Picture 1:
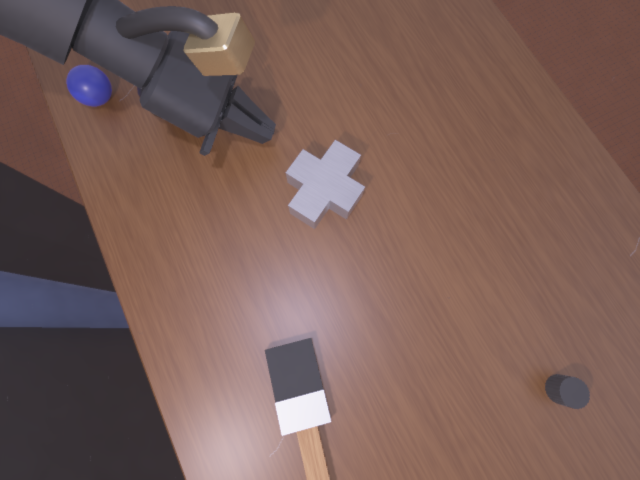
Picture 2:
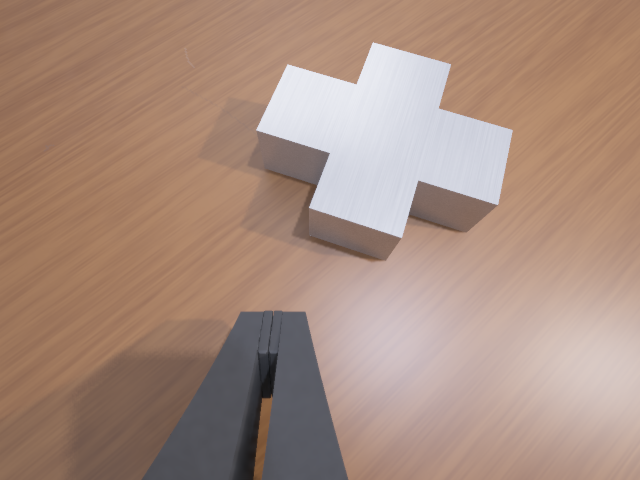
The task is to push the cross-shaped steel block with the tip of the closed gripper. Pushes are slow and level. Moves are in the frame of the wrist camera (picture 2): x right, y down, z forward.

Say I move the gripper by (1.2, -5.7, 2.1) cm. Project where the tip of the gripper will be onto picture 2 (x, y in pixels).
(317, 151)

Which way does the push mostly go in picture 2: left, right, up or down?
up

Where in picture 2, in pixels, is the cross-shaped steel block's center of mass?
(379, 150)

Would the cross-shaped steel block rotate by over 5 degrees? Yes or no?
Yes
